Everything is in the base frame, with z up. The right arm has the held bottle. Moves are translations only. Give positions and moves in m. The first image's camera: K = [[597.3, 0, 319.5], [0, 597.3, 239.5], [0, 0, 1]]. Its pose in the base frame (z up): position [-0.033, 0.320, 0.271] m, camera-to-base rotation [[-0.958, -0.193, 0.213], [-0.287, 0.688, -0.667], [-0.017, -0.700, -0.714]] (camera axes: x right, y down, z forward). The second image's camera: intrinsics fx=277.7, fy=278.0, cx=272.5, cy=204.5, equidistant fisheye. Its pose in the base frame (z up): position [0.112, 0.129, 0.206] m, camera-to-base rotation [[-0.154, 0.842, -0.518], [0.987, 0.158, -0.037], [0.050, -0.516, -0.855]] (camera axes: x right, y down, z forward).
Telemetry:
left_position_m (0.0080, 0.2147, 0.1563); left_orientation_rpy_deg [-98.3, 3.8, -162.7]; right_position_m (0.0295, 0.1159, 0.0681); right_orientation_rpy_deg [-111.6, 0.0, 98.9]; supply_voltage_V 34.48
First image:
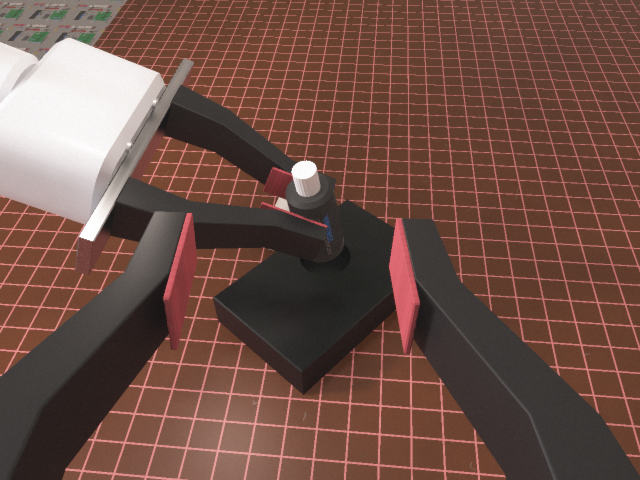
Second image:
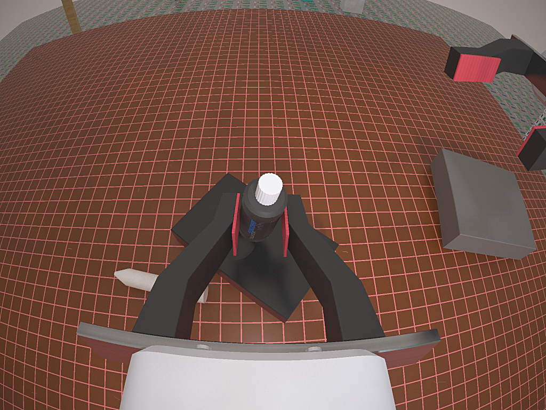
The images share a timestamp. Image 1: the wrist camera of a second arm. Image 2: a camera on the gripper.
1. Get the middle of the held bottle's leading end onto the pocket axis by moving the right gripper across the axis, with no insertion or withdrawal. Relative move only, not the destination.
(0.0033, -0.0142, 0.0000)
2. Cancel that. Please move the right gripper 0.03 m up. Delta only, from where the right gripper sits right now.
(0.0000, 0.0000, 0.0300)
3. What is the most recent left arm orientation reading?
[-98.3, 3.8, -162.7]
